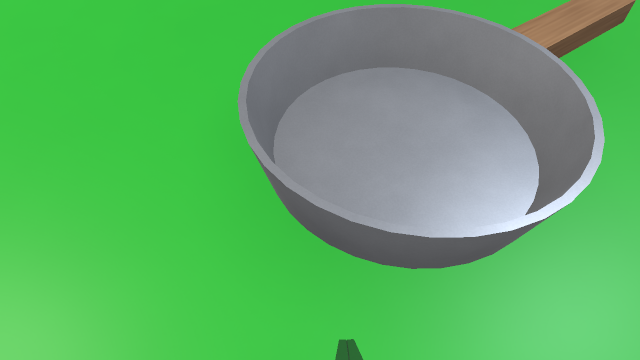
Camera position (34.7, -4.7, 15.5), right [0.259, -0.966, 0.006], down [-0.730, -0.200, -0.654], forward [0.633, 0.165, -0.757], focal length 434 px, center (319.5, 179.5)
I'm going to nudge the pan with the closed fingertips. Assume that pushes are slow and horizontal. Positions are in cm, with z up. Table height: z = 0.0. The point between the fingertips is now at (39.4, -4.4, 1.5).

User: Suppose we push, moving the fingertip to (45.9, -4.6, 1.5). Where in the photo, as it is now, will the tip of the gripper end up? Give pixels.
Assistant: (384, 202)

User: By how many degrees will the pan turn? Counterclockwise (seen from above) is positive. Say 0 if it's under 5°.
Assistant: 0

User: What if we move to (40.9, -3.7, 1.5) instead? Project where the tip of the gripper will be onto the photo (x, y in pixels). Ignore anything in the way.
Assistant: (334, 309)
